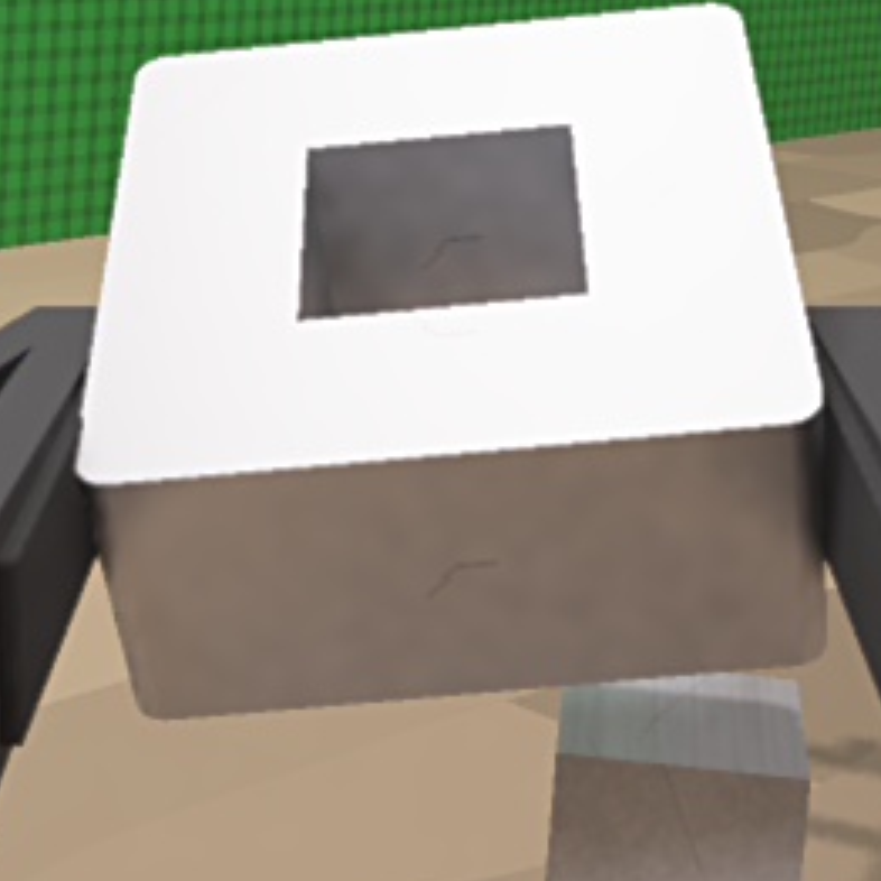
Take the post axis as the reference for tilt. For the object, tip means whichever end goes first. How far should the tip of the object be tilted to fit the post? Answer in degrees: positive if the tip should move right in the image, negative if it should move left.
-8°
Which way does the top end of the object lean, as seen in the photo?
Left
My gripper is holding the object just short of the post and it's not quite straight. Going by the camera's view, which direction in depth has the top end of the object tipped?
Toward the camera
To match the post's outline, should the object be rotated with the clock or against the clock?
with
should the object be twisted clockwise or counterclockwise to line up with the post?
clockwise
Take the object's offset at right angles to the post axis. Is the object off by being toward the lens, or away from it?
Toward the lens, 2.0 mm.
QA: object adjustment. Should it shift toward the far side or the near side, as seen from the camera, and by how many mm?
Far side, 2.0 mm
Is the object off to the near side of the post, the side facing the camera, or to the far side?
near
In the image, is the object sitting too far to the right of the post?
No
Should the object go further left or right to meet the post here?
right
